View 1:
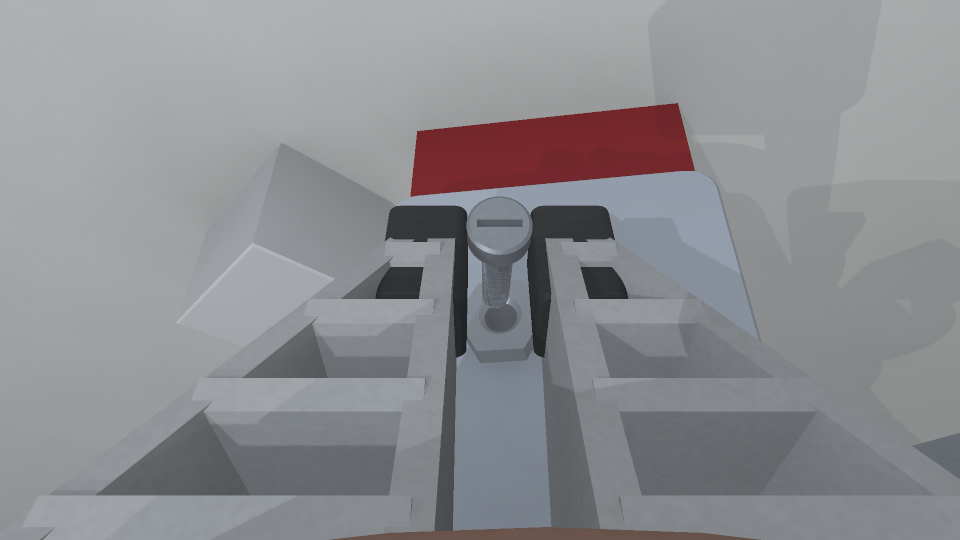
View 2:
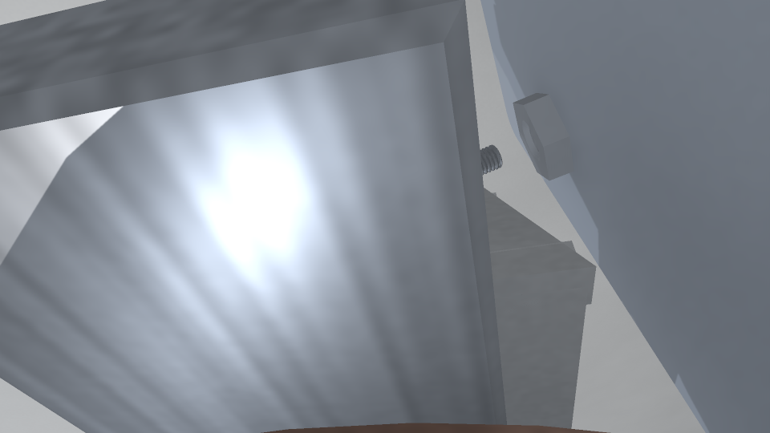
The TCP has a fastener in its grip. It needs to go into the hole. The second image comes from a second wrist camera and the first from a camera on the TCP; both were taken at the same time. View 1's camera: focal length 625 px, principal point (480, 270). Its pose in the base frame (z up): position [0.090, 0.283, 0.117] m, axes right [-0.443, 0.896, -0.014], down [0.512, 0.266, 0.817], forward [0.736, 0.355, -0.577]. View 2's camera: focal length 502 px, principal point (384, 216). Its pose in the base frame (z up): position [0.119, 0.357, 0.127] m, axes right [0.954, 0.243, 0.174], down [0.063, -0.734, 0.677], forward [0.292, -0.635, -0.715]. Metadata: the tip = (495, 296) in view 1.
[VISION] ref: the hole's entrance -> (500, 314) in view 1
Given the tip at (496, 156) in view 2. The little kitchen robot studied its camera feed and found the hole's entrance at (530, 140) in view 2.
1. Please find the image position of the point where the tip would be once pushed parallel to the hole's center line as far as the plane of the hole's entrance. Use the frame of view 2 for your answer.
(531, 141)

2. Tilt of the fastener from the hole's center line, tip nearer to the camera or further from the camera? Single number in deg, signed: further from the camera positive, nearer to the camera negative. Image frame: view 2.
14

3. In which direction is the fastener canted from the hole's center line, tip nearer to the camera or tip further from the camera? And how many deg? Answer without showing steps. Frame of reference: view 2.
Further, 14°

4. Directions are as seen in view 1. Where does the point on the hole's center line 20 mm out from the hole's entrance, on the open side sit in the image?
(480, 234)

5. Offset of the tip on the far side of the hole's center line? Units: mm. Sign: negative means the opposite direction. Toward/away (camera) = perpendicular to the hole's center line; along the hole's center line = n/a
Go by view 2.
-0.2

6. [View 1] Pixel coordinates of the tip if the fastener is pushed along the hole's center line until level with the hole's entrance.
(500, 316)

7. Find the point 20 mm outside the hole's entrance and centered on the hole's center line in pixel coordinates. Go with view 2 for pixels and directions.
(410, 189)

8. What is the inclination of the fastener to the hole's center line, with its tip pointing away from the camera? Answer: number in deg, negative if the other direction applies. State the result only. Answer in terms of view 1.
12

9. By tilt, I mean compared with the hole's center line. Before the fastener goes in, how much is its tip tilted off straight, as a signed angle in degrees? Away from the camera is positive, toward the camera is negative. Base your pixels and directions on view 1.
+12°

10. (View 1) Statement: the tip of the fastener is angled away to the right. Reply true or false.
false

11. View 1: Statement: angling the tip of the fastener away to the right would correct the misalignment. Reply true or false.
true
